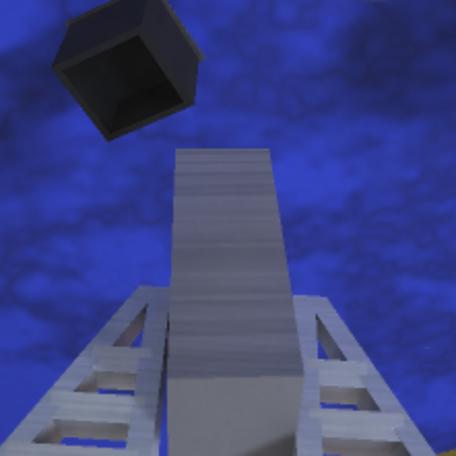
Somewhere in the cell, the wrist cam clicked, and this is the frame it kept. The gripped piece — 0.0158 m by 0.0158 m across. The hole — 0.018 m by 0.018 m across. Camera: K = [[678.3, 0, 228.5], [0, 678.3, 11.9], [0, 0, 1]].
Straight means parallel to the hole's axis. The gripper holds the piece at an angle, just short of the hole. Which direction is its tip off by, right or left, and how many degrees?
Left, 3.0 degrees
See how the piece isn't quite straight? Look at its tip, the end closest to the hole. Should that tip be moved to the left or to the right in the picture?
Right
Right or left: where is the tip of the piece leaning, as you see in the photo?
left
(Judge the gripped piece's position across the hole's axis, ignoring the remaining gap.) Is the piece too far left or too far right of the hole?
right
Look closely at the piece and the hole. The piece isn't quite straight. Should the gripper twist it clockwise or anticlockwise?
anticlockwise
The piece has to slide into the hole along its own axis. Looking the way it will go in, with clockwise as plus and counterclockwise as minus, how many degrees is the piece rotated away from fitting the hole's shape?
+29.7°
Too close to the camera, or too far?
Too far.
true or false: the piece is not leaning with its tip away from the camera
false
